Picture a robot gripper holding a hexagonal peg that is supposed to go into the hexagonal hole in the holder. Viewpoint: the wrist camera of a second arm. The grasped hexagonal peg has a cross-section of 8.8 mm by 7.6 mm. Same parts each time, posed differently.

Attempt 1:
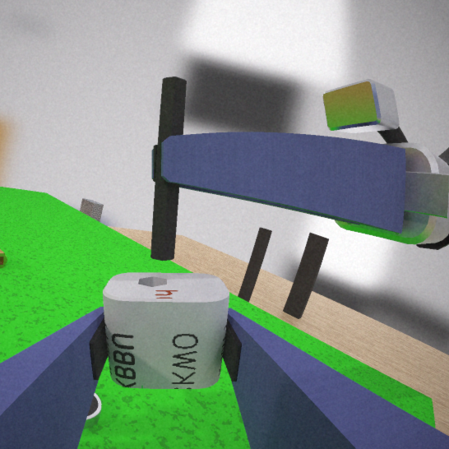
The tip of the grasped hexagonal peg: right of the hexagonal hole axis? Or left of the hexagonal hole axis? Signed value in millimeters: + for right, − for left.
3.0
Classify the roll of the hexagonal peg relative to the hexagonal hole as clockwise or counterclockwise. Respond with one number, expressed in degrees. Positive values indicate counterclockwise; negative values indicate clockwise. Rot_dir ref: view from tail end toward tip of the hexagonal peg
3
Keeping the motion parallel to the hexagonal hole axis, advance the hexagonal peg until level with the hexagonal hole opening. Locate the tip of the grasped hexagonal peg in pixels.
[161, 275]

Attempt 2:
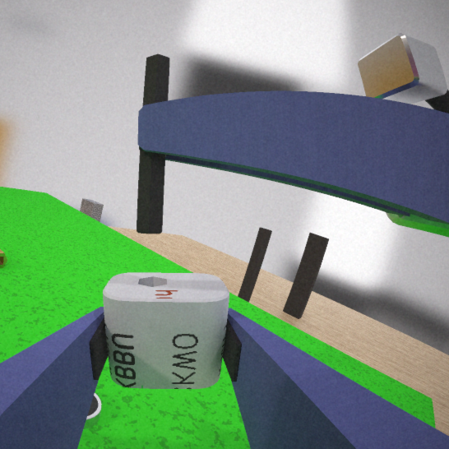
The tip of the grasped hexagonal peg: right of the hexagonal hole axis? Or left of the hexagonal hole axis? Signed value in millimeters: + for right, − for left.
-1.0
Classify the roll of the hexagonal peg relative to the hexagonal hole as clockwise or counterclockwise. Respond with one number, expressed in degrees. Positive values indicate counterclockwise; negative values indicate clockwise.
-1
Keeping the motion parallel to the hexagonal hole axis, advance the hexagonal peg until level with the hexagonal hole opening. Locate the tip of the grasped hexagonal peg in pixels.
[149, 280]
